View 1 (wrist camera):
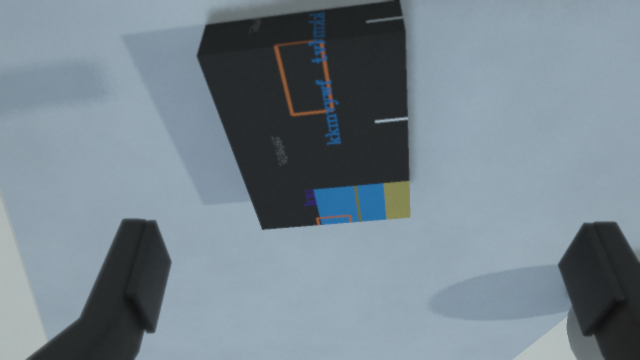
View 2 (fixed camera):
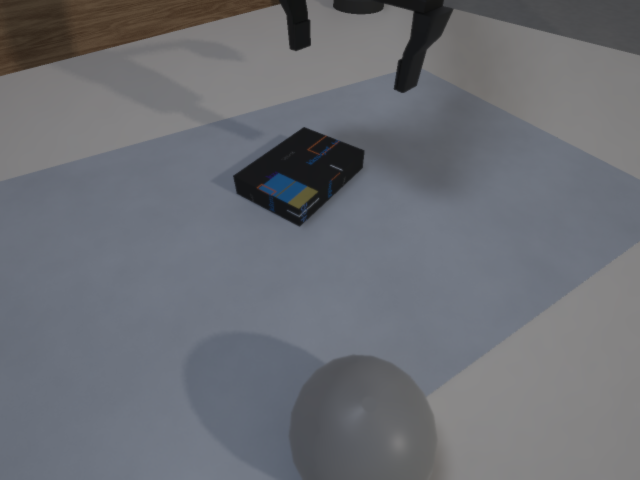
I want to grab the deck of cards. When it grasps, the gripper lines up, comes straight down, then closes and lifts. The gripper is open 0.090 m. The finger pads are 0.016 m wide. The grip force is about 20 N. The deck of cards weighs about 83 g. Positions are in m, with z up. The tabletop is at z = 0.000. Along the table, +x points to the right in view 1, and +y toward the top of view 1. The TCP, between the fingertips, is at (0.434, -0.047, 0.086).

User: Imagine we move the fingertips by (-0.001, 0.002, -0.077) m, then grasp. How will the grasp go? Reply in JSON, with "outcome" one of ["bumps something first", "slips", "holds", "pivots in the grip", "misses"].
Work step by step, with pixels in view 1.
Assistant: Open fingertips: (211, 41) and (492, 42)
Their height above the table: 0.009 m
Way in: a finger hits the deck of cards at (206, 53).
Answer: {"outcome": "bumps something first"}
